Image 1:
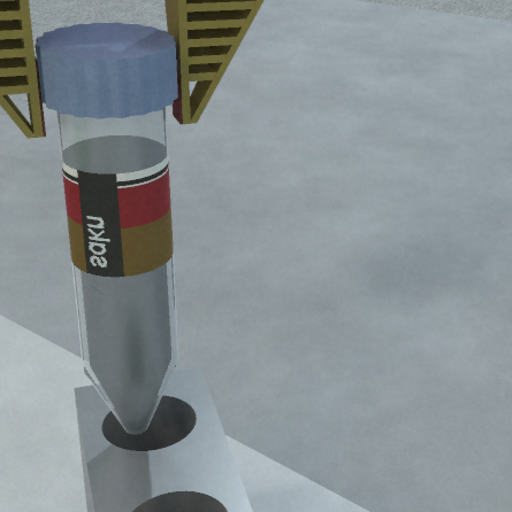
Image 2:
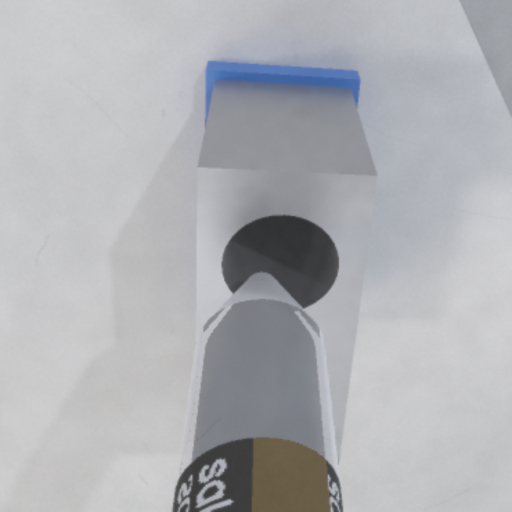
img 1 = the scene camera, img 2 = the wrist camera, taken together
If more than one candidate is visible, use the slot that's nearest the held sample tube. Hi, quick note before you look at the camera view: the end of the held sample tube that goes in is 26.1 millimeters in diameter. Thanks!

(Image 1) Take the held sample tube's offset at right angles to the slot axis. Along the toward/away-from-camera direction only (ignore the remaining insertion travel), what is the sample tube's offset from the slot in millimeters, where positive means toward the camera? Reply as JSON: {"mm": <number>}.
{"mm": 4.3}

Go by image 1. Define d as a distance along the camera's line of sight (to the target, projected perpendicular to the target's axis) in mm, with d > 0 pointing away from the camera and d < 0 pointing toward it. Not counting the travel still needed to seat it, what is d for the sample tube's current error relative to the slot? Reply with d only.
-4.3

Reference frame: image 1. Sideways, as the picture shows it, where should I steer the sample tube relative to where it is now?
Further right
